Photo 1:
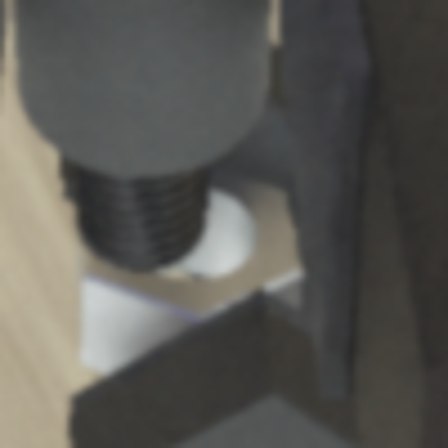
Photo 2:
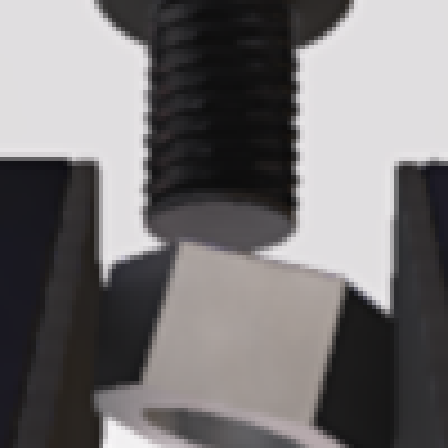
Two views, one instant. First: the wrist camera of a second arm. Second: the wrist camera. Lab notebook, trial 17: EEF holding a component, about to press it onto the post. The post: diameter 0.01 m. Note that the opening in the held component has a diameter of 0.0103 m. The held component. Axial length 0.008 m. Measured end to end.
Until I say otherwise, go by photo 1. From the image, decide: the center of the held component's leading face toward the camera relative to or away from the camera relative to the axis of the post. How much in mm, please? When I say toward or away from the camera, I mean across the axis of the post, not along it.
away, 2.9 mm
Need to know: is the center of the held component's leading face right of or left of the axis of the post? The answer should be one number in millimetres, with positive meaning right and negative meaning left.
3.4
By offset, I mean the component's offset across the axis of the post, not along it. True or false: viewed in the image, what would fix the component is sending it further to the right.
False
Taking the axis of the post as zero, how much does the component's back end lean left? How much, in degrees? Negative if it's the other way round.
2.0
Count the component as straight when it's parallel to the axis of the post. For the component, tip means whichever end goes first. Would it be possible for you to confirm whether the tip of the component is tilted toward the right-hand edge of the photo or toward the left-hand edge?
It is tilted toward the right-hand edge.
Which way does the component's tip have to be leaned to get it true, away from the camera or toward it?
Toward
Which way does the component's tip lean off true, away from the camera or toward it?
Away
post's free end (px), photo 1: (142, 218)
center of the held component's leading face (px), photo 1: (188, 231)
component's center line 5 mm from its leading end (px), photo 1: (184, 282)
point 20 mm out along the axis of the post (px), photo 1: (142, 372)
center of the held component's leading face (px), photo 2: (263, 295)
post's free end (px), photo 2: (220, 229)
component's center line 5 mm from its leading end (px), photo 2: (242, 377)
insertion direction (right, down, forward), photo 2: [0.01, -0.90, 0.44]
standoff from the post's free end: 5.5 mm
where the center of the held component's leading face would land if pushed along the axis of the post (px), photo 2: (264, 208)
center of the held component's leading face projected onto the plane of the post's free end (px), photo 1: (189, 185)
